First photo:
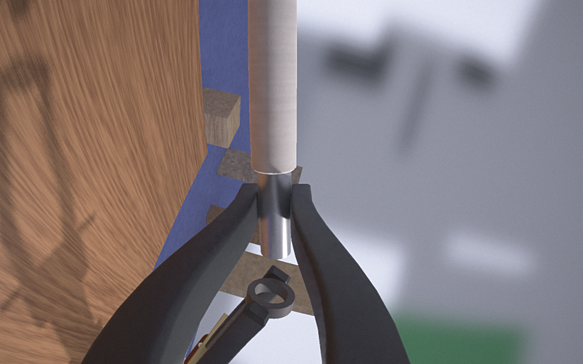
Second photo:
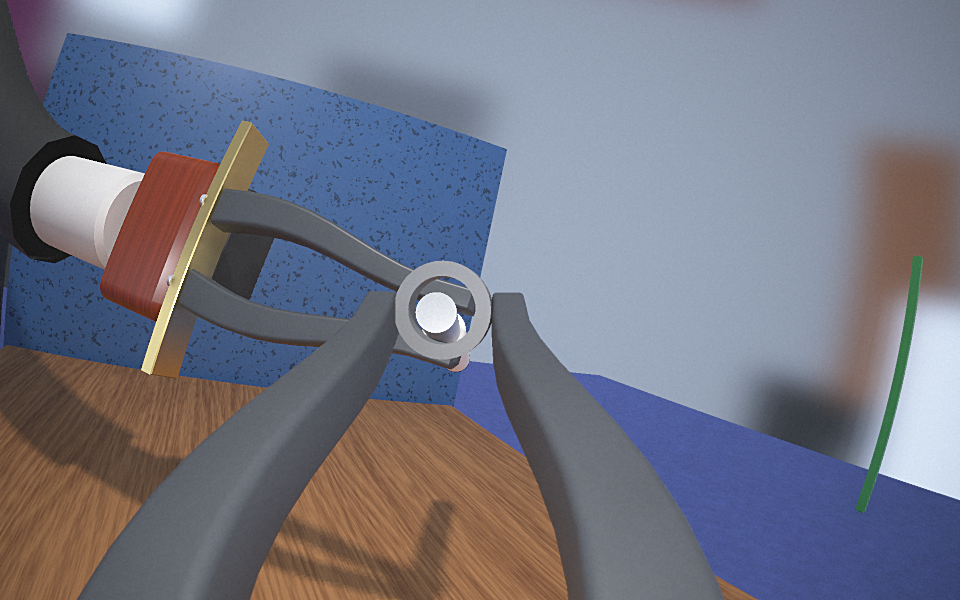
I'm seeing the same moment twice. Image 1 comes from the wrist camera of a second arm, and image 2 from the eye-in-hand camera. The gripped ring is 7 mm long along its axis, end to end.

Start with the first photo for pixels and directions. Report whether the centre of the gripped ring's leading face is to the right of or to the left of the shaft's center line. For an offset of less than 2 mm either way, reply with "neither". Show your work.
Leading end at [271, 292], shaft at [275, 250]
Gap along the axis ≈ 28.1 mm
Pushed straight on, it lands at [269, 242]
Its miss has a component of 5.9 px to the left
Scale that way ≈ 2.4 px/mm
Offset = 5.9 / 2.4 = 2.5 mm
Final answer: Left
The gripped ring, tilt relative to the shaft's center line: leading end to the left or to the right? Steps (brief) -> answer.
Leading end at [271, 292]
10 mm back along its center line: [268, 307]
If it were straight, that would be at [272, 307]
The difference has a component of 4.3 px to the left
At about 2.04 px/mm, that's 4.3 / 2.04 = 2.1 mm
Its tail end leans asin(2.1 / 10) = 12° that way, so its leading end points to the right
Final answer: Right
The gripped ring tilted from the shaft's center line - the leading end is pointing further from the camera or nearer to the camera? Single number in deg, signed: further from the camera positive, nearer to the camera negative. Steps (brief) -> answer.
Leading end at [271, 292]
10 mm back along its center line: [268, 307]
If it were straight, that would be at [272, 307]
The difference has a component of 0.5 px nearer to the camera
At about 1.38 px/mm, that's 0.5 / 1.38 = 0.4 mm
Its tail end leans asin(0.4 / 10) = 2° that way, so its leading end points further from the camera
Final answer: 2
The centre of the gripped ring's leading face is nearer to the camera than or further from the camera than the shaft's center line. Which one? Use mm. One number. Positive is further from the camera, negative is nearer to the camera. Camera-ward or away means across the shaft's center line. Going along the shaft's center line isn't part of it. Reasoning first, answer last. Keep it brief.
Leading end at [271, 292], shaft at [275, 250]
Gap along the axis ≈ 28.1 mm
Pushed straight on, it lands at [269, 242]
Its miss has a component of 8.1 px further from the camera
Scale that way ≈ 1.3 px/mm
Offset = 8.1 / 1.3 = 6.2 mm
Final answer: 6.2
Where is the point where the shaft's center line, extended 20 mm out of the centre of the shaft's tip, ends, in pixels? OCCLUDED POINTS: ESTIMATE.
[276, 287]
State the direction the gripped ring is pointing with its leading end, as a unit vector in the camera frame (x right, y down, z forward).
[0.21, -0.93, -0.31]
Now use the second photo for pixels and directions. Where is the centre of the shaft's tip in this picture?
[436, 312]
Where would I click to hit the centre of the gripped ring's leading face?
[446, 310]
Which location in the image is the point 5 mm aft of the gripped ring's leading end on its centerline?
[442, 310]
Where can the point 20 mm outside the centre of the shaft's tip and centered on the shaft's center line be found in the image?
[430, 298]
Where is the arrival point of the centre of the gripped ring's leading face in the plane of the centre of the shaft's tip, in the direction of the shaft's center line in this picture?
[452, 327]
